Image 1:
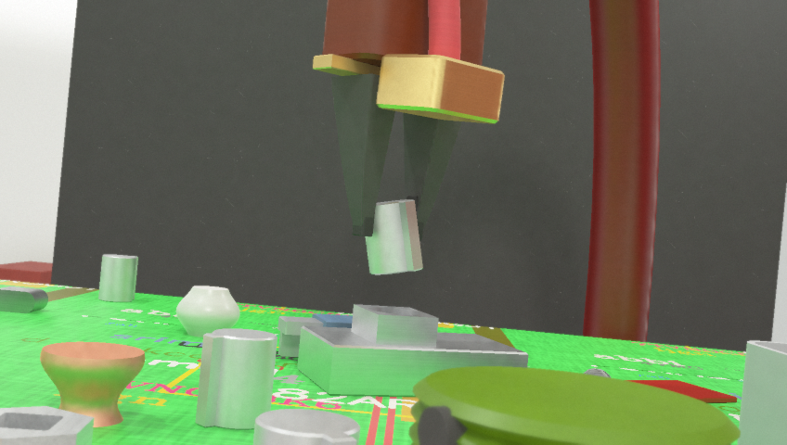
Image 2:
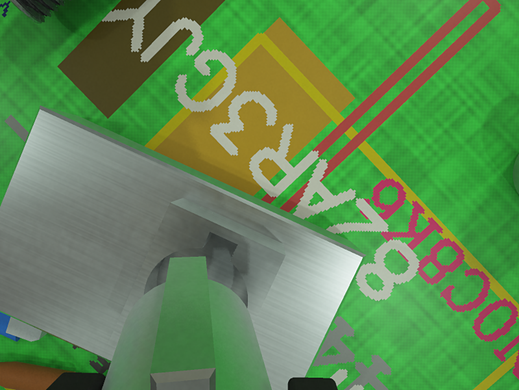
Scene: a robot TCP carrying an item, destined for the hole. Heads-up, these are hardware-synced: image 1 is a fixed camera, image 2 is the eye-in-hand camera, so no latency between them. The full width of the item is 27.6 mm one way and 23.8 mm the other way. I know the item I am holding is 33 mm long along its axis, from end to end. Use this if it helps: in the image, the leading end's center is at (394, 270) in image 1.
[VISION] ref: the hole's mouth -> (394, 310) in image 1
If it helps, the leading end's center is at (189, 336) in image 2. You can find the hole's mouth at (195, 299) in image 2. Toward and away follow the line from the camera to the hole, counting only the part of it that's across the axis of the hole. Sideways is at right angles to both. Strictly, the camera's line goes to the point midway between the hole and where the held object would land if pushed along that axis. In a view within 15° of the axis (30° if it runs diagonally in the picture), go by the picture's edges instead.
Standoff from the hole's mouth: 19.1 mm

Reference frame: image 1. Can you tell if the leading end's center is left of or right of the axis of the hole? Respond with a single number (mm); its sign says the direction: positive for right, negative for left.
-1.8

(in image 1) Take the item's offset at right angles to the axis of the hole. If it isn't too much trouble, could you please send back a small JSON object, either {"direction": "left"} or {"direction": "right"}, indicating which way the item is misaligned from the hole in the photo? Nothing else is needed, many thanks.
{"direction": "left"}

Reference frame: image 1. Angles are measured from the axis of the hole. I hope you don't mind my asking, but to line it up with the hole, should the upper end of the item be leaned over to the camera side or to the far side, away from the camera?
Far side

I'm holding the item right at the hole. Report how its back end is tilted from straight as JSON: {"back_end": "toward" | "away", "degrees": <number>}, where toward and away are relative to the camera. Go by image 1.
{"back_end": "toward", "degrees": 2.8}

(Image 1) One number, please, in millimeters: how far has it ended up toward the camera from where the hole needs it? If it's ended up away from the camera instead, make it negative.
+1.6 mm

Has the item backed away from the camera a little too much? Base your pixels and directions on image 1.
No
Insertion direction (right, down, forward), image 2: [0.02, -0.07, 1.00]

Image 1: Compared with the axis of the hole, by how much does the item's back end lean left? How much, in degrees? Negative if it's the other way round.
12.5

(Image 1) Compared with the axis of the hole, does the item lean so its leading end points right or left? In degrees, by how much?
Right, 12.5 deg
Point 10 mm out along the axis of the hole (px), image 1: (396, 289)
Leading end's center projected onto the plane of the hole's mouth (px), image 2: (205, 300)
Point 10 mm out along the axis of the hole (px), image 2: (186, 316)
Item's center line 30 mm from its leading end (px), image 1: (387, 208)
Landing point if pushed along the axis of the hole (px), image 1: (391, 310)
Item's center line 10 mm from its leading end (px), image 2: (188, 370)

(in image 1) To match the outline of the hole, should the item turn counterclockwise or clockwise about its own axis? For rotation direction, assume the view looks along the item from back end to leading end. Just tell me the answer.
Clockwise

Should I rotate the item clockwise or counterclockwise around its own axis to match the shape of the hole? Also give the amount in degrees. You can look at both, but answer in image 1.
Clockwise, 24.0 deg
